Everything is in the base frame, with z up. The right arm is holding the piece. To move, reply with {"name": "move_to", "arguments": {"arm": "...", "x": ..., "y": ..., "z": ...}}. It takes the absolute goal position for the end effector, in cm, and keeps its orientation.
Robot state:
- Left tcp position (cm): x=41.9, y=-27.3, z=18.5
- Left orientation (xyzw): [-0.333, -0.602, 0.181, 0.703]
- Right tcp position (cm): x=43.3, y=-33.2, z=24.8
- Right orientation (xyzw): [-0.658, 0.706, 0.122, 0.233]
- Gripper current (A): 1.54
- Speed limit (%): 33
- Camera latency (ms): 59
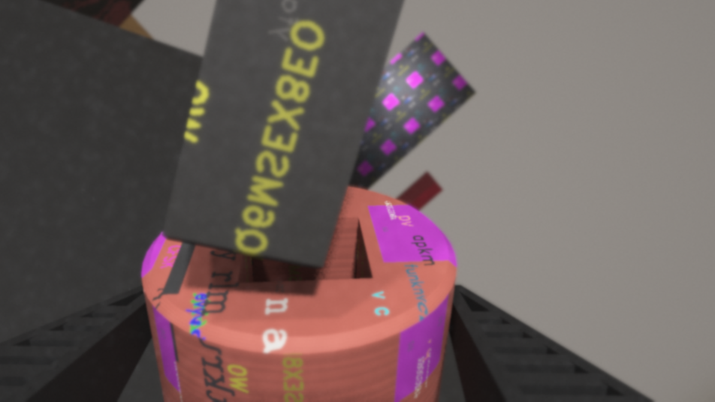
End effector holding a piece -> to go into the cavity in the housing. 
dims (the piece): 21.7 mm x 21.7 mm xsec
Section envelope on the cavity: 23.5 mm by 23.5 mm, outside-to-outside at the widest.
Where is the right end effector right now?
x=43.3, y=-33.2, z=24.8
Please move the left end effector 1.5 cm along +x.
{"name": "move_to", "arguments": {"arm": "left", "x": 43.4, "y": -27.3, "z": 18.5}}
